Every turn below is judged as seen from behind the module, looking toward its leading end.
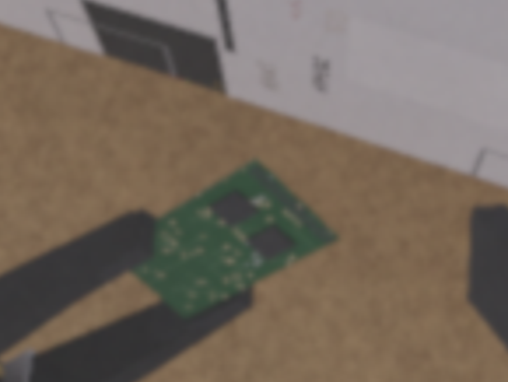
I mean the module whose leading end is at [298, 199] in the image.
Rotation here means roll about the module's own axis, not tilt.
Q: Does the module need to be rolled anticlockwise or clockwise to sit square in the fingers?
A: clockwise
